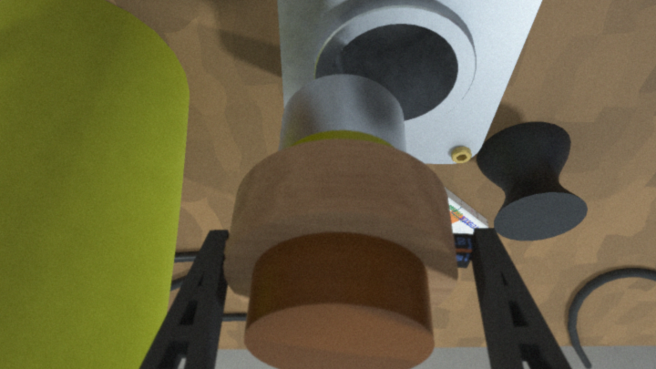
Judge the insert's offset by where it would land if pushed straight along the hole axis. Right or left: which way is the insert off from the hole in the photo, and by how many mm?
Left, 13.5 mm

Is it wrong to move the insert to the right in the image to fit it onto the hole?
No

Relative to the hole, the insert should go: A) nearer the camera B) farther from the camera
A

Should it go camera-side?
Yes.

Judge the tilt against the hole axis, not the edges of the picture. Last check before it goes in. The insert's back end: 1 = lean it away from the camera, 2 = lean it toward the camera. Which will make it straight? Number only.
1

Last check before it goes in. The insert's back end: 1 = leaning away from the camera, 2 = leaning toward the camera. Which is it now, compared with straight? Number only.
2
